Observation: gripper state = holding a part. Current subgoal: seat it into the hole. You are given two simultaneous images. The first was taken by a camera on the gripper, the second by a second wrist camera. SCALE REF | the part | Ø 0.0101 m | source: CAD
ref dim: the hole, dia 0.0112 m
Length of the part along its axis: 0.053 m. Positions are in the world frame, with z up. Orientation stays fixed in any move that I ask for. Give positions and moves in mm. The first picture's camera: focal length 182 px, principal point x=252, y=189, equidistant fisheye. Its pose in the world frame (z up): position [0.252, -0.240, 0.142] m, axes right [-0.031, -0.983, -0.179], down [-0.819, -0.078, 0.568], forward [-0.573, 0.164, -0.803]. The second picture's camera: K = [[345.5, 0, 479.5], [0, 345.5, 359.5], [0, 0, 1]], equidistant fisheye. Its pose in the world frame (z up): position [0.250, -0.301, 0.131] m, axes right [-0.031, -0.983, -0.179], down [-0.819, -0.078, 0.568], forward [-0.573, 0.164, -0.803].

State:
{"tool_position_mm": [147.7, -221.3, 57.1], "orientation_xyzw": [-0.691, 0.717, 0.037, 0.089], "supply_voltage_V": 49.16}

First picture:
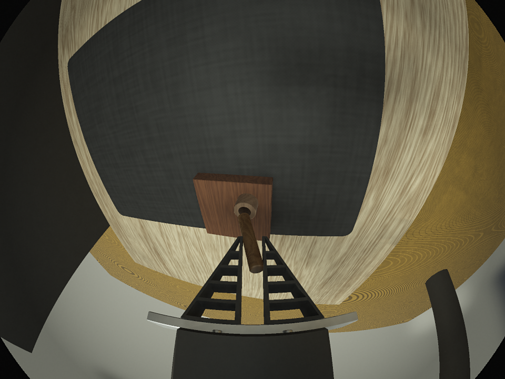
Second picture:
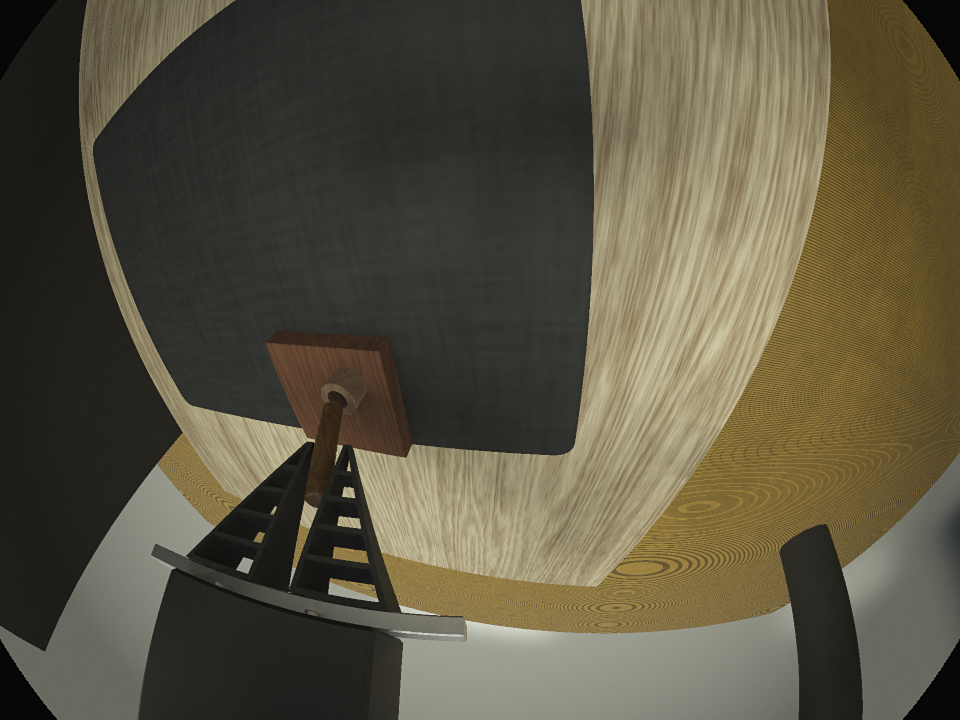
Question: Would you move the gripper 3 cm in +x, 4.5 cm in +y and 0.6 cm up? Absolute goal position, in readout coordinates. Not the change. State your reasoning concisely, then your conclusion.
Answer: Now at [147.7, -221.3, 57.1]
Move by [30.0, 45.0, 6.0]
x: 147.7 + 30.0 = 177.7
y: -221.3 + 45.0 = -176.3
z: 57.1 + 6.0 = 63.1
=> [177.7, -176.3, 63.1]
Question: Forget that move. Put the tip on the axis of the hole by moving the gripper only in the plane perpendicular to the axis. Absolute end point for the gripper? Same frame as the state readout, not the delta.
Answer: [148.4, -220.9, 57.1]
